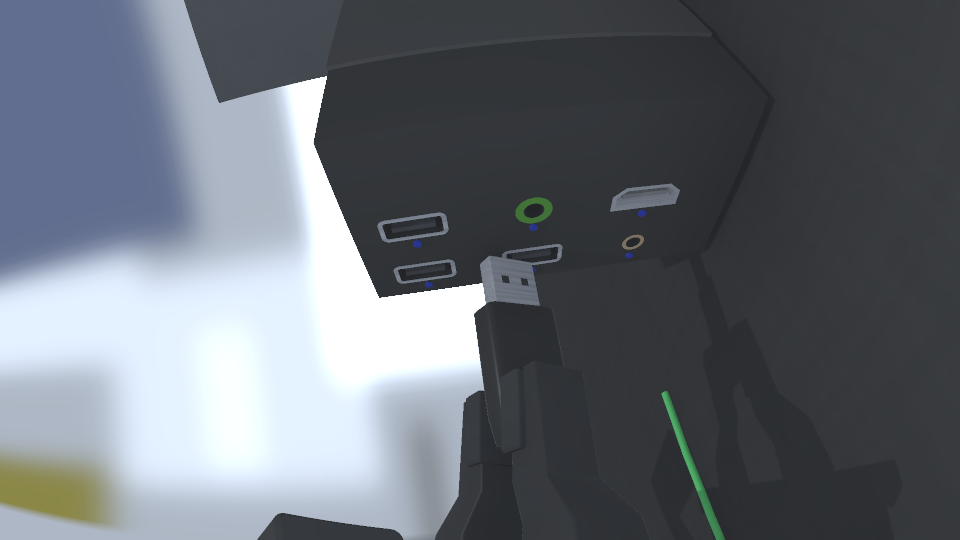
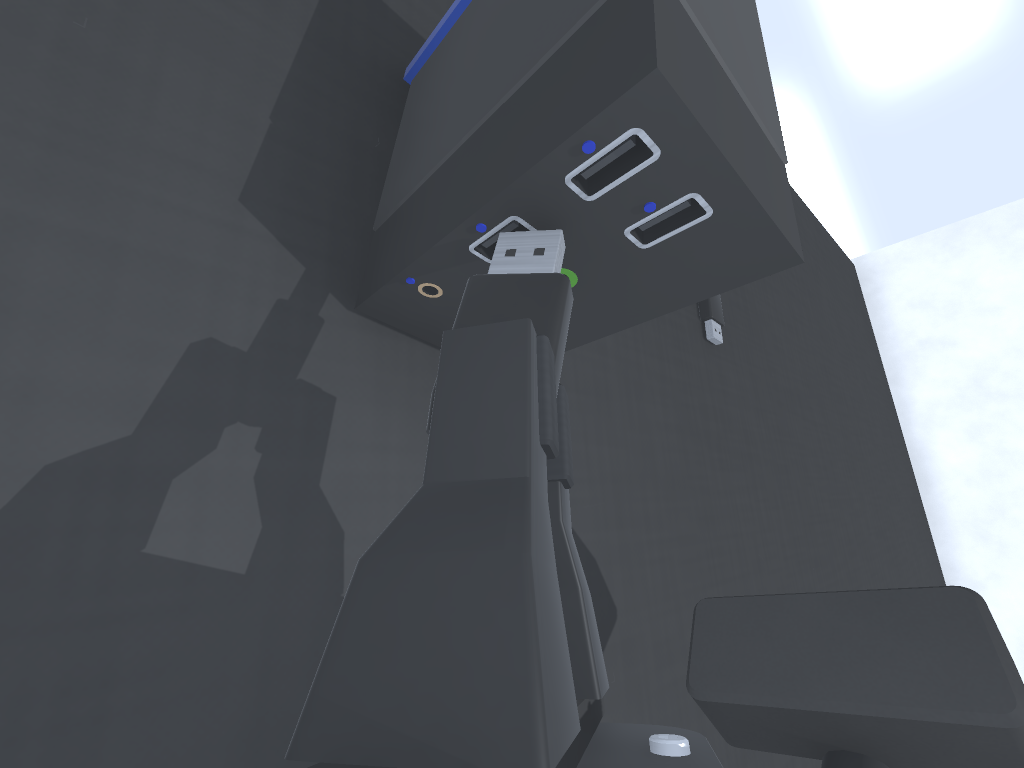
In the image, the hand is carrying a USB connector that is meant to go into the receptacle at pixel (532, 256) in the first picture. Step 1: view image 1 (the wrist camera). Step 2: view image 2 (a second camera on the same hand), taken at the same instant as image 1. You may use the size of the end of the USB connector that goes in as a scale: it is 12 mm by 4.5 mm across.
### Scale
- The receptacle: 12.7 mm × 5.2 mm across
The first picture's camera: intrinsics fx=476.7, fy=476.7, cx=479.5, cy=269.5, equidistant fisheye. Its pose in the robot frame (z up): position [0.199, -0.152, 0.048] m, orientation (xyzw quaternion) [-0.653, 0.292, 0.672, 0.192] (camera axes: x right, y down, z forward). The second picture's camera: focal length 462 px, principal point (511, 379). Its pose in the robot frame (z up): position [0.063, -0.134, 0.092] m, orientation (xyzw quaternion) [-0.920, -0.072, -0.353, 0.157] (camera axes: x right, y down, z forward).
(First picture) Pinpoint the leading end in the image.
(505, 262)
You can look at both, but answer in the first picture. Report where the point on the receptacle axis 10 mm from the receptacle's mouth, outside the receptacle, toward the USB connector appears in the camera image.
(540, 291)
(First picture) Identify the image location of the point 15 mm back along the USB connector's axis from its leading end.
(516, 322)
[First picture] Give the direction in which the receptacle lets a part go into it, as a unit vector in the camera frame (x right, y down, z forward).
[-0.13, -0.81, 0.57]
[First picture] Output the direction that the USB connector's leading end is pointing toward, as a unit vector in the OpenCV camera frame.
[-0.13, -0.89, 0.44]
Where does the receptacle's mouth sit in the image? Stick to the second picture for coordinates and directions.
(502, 241)
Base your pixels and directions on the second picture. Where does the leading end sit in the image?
(532, 239)
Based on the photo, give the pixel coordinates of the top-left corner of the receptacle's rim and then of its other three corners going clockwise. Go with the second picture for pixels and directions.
(472, 248), (514, 218), (534, 233), (491, 261)
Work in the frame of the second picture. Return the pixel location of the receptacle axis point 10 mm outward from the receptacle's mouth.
(497, 283)
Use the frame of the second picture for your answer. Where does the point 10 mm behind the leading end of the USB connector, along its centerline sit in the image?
(522, 279)
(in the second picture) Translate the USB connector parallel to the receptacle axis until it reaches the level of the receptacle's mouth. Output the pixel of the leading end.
(533, 230)
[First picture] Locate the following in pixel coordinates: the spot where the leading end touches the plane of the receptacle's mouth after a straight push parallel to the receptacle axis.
(504, 255)
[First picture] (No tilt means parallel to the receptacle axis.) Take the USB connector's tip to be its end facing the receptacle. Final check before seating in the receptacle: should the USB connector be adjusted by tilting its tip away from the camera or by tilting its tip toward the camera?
It should be adjusted by tilting its tip 9° away from the camera.
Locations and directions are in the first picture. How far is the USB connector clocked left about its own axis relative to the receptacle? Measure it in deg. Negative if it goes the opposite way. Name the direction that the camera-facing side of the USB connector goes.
-33
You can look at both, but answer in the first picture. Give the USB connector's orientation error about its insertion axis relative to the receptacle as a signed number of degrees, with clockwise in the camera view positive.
33°
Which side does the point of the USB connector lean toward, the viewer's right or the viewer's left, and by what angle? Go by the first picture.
The viewer's right, 2°
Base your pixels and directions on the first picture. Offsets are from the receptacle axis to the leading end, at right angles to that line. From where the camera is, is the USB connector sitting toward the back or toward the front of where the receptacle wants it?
front
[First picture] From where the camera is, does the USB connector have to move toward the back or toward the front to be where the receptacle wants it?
back
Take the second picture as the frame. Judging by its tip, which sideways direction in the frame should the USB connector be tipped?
Left
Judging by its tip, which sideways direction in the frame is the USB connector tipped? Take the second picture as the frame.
Right
